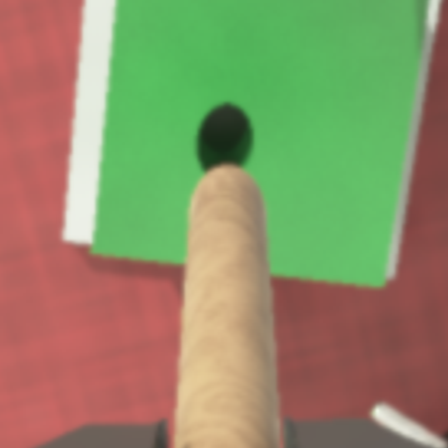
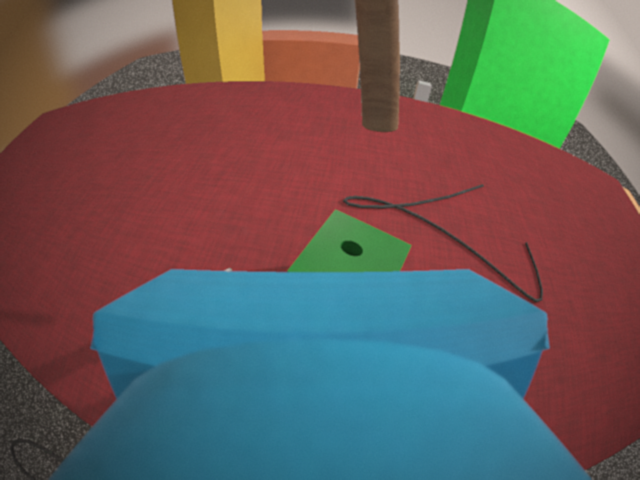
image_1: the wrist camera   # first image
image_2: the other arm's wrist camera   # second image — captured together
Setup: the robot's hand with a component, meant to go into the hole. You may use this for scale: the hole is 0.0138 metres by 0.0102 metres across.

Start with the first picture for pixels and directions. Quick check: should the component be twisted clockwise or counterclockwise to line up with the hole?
clockwise
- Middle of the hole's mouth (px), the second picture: [351, 248]

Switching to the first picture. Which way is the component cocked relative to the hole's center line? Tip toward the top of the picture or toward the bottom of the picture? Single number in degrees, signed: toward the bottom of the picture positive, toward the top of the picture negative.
-10

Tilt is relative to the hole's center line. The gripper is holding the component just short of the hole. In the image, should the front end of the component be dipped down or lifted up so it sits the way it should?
down
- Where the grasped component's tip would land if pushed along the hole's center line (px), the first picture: [225, 138]
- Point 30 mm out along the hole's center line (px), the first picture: [225, 167]
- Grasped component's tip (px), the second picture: [380, 127]
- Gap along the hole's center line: 76.4 mm
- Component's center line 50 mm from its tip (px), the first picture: [227, 387]
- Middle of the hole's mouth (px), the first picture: [224, 142]
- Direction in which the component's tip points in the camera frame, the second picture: [0.11, 0.66, 0.74]

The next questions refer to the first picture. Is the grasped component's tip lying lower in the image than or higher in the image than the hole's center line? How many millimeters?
Higher, 0.7 mm
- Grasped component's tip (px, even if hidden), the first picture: [228, 215]
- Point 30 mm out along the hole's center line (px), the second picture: [360, 211]
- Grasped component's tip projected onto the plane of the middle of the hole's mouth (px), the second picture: [352, 248]

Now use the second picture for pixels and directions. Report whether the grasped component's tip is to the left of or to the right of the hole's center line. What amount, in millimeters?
Right, 0.7 mm
